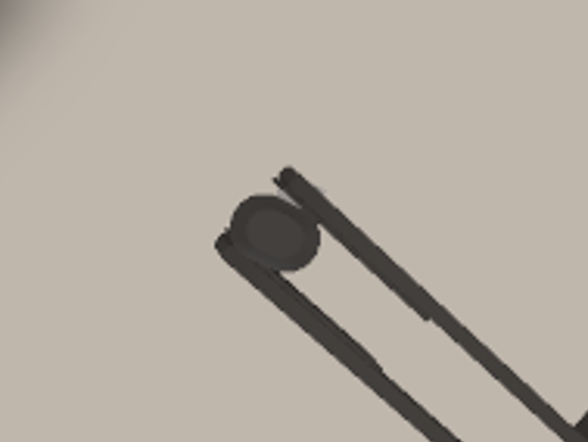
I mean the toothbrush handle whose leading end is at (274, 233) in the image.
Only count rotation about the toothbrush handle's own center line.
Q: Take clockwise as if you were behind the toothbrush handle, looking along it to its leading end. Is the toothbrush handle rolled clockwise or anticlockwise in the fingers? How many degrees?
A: clockwise, 16°
